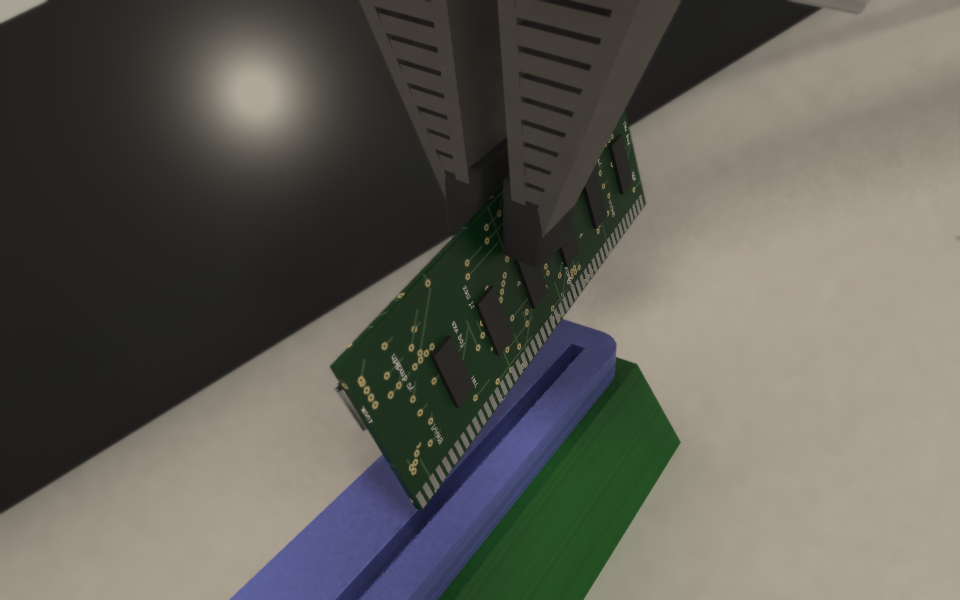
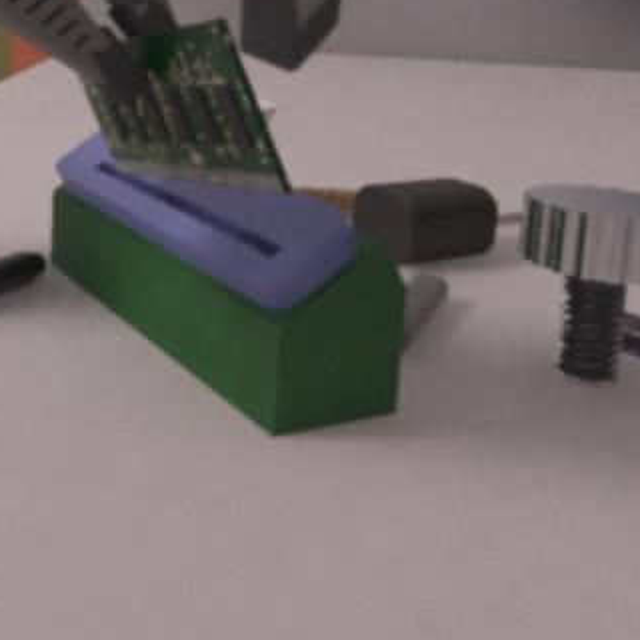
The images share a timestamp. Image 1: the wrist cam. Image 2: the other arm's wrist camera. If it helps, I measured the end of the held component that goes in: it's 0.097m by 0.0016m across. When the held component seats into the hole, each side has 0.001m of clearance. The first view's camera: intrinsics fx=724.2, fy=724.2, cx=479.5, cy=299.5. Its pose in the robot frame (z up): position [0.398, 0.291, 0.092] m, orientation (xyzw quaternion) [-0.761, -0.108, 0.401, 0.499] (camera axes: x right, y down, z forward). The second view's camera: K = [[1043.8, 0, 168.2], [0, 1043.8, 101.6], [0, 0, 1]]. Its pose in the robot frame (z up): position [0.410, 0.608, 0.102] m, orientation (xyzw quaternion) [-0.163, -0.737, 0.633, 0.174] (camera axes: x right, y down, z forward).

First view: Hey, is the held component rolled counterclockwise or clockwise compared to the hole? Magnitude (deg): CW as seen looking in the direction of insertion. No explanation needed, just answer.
Clockwise, 1°

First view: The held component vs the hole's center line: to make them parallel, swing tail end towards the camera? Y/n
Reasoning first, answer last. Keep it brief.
If it were straight, the held component would be seen about 54° from end-on
It's seen about 52° from end-on
Its tail end leans 54 - 52 = 2° towards the camera, so its leading end points away from the camera
=> No

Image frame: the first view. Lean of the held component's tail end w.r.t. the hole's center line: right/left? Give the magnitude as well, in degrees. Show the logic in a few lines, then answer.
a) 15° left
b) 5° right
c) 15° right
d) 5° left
Leading end at (550, 330)
30 mm back along its center line: (509, 214)
If it were straight, that would be at (549, 203)
The difference has a component of 40.6 px left
At about 5.23 px/mm, that's 40.6 / 5.23 = 7.8 mm
Its tail end leans asin(7.8 / 30) = 15° that way, so its leading end points right
=> a

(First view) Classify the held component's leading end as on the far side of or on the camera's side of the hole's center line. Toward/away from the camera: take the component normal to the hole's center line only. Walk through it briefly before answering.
The first view: leading end at (550, 330), hole at (462, 471)
The second view: leading end at (189, 180), hole at (174, 200)
Let g be the gap along the axis, d the offset away from the first view's camera, and s the offset to the right in the first view
s ≈ 19.9 mm
In the first view it looks 27.1 mm out along the axis: 0.69 g + 0.72 d - 0.07 s = 27.1
In the second view it looks 2.3 mm out along the axis: 0.89 g - 0.28 d - 0.35 s = 2.3
Solving: g = 17.6 mm, d = 22.7 mm
=> Far side
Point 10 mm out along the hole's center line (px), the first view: (458, 435)
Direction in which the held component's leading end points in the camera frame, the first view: [0.32, 0.77, 0.56]
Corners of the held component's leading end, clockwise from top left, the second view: (121, 172), (126, 170), (287, 190), (280, 194)
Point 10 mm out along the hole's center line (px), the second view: (157, 170)
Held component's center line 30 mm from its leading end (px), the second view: (140, 60)
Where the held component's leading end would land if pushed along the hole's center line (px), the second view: (221, 238)
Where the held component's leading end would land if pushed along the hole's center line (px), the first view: (551, 392)
